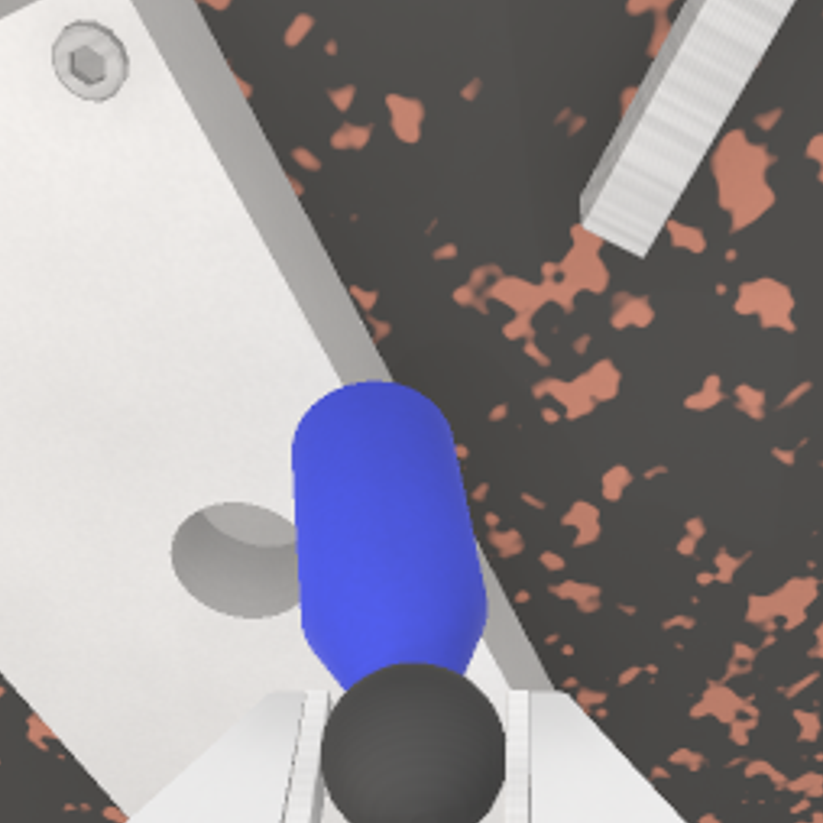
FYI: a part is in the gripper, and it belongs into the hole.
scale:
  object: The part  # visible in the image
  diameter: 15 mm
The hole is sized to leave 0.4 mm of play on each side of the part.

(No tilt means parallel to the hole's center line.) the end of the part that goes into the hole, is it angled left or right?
left

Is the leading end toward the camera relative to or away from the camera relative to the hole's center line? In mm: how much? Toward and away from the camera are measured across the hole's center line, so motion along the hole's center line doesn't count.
toward, 26.0 mm

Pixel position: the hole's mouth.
[243, 562]

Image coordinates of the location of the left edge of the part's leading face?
[297, 439]

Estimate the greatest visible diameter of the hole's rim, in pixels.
147 px

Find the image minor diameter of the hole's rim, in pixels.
113 px

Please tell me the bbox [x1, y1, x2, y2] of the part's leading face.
[297, 383, 448, 513]

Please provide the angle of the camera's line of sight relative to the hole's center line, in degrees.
38°

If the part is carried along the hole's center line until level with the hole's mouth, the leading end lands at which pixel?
[383, 381]
